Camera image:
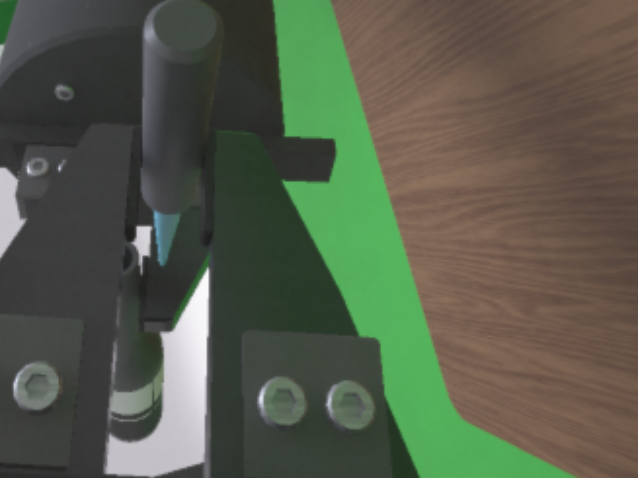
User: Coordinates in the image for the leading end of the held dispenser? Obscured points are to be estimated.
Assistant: [162, 263]

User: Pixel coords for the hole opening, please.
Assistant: [116, 257]

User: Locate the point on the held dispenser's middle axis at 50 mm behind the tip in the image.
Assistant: [172, 161]

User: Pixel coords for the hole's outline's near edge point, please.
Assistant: [117, 272]

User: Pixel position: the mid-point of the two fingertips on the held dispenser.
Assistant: [173, 134]

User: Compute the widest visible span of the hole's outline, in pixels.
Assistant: 32 px

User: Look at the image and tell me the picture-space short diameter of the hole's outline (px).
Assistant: 29 px

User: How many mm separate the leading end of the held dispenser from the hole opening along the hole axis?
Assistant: 1 mm

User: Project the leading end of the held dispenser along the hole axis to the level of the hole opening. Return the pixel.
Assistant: [162, 266]

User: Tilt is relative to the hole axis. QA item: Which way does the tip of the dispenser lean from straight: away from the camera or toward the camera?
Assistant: The tip leans 8° away from the camera.

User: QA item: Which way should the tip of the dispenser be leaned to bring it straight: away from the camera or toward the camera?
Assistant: The tip should be leaned 8° toward the camera.

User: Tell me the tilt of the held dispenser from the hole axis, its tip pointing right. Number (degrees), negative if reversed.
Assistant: -1

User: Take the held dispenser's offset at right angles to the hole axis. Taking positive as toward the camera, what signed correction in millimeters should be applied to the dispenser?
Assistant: -3 mm
